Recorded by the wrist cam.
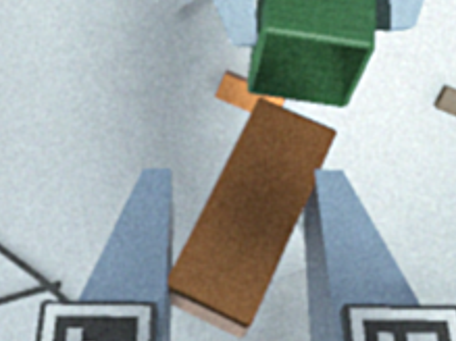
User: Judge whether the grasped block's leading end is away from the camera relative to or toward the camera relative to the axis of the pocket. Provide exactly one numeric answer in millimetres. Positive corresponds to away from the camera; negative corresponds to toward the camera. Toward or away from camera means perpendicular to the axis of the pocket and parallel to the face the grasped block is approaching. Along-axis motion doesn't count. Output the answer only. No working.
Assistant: 0.3
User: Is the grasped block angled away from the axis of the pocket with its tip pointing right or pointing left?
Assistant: Right
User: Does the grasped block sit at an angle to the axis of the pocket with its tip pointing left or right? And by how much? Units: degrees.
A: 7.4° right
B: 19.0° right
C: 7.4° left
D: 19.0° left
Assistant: B
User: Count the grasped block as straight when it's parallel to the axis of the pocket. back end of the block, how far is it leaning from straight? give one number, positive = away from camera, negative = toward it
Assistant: +6.4°
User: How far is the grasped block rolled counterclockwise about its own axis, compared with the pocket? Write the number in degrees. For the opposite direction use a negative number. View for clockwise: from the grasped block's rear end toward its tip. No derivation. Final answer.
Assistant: 1.5
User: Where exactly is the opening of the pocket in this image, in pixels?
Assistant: [306, 71]
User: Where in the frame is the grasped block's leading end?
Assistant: [293, 128]
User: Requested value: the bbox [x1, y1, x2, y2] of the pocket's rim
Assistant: [251, 33, 369, 105]
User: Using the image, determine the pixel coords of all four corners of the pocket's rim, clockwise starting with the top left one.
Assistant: [266, 33], [369, 48], [342, 105], [251, 92]
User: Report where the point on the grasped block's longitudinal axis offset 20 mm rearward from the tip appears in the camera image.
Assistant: [249, 220]
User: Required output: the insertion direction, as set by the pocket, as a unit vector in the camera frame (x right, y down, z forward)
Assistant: [0.14, -0.86, 0.49]
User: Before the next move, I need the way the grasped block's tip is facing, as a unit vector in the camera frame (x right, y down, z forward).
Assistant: [0.44, -0.84, 0.32]
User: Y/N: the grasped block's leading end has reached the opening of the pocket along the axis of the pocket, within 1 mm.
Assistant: No
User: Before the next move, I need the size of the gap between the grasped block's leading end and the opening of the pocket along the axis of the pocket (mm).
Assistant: 13.2
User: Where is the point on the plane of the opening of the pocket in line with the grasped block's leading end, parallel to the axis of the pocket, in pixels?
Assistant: [297, 72]
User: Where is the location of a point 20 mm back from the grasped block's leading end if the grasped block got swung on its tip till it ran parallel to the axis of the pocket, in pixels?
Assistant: [286, 224]
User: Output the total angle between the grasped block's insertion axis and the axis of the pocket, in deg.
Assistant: 20.1
